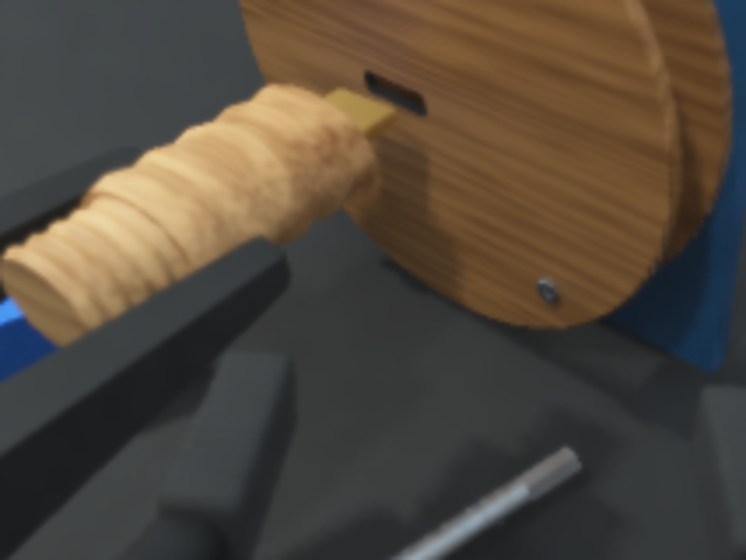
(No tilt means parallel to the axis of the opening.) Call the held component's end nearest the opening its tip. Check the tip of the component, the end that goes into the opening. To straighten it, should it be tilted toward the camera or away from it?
Toward the camera
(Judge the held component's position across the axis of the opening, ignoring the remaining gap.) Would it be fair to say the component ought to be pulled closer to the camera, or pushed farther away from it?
pushed
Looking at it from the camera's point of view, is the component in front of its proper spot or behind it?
front
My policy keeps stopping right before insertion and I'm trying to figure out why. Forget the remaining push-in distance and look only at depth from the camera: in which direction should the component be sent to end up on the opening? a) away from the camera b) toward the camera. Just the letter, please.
a
